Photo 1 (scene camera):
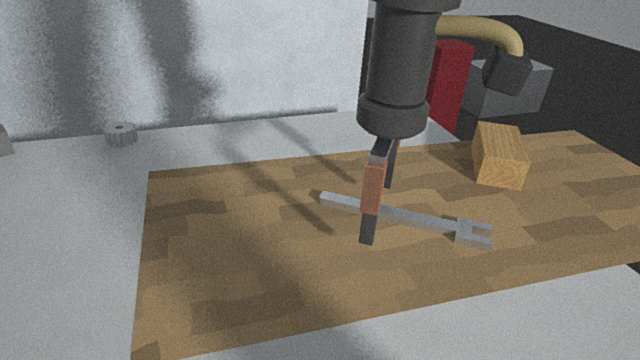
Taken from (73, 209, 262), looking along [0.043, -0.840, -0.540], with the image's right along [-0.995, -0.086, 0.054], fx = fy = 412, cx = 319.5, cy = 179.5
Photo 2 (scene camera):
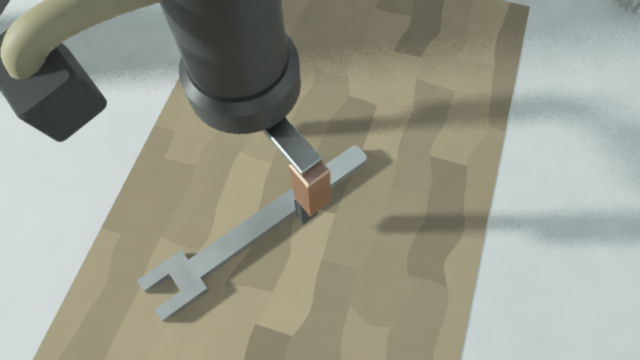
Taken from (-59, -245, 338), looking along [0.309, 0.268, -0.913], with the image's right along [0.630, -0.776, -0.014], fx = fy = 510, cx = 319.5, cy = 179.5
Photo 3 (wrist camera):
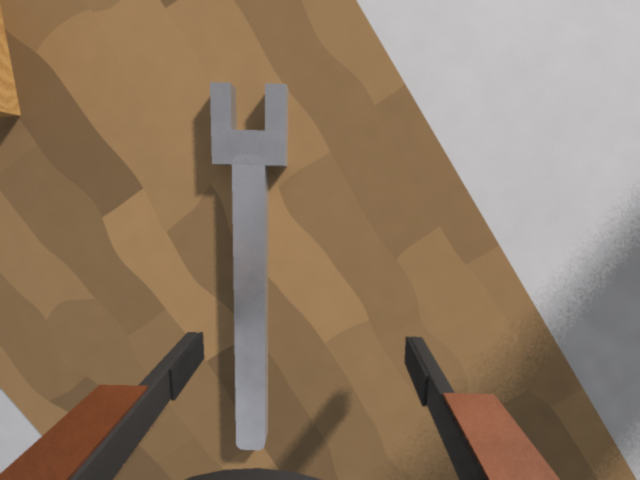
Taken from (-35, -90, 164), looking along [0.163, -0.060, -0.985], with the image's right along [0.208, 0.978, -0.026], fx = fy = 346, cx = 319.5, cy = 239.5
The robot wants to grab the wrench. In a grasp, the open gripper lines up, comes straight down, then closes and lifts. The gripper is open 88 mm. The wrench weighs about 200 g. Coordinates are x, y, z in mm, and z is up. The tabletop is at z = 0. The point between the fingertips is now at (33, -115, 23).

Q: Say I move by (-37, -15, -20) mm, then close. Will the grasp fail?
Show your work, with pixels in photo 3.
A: Open fingertips: (169, 260) and (352, 263)
Their height above the table: 3 mm
Way in: clear.
The fingers overlap it by 6 mm from their tips.
Width at the pads: 14 mm
Once gripped, the pads press on it head-on.
Weight: about 200 g
Center of mass: (251, 264), 1 mm horizontally from the middle of where it's gripped
The pads can hold that.
Answer: No.

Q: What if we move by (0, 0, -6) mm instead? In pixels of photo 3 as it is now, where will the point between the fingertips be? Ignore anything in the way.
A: (304, 341)

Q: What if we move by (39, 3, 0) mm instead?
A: (328, 424)

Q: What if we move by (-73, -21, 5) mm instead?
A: (210, 194)
